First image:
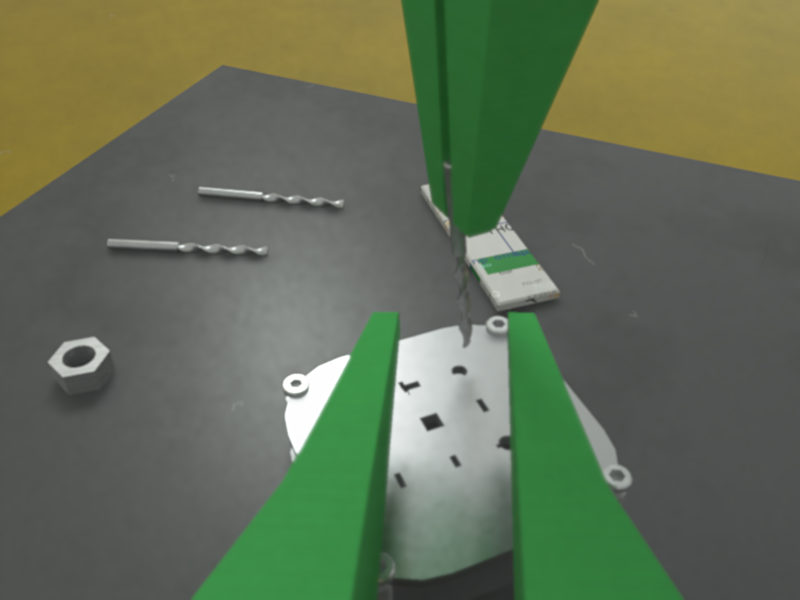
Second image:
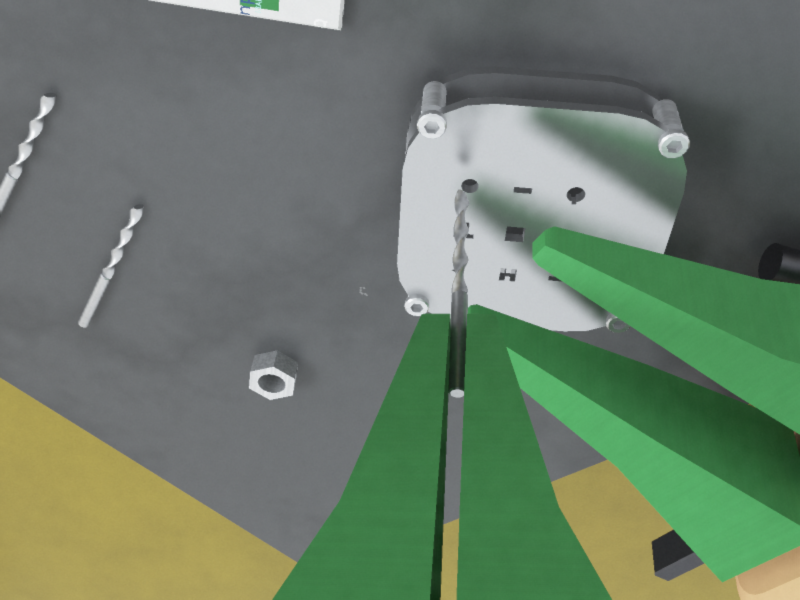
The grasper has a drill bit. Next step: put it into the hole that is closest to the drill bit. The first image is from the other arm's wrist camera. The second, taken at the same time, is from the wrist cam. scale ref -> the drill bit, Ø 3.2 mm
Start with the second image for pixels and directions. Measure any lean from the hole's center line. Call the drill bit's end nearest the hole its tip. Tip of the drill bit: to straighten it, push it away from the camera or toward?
Away
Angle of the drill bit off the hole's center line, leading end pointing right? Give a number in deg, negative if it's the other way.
0
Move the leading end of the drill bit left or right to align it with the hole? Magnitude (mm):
2 mm right
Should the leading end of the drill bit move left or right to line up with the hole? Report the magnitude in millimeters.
2 mm right
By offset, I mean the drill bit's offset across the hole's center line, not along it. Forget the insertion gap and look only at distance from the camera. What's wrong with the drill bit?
Too close to the camera.
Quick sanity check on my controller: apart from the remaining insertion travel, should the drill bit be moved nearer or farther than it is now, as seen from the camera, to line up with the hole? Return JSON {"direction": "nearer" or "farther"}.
{"direction": "farther"}
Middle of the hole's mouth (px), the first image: (459, 371)
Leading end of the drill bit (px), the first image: (466, 343)
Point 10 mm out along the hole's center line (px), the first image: (461, 339)
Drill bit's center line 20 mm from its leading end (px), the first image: (461, 279)
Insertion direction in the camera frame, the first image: [0.00, 0.76, 0.64]
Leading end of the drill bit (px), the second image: (462, 194)
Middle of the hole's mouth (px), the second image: (469, 186)
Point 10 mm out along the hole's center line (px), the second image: (469, 214)
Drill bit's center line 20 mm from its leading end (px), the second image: (460, 265)
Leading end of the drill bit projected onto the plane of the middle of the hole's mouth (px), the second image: (462, 176)
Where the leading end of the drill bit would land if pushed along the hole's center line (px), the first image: (465, 363)
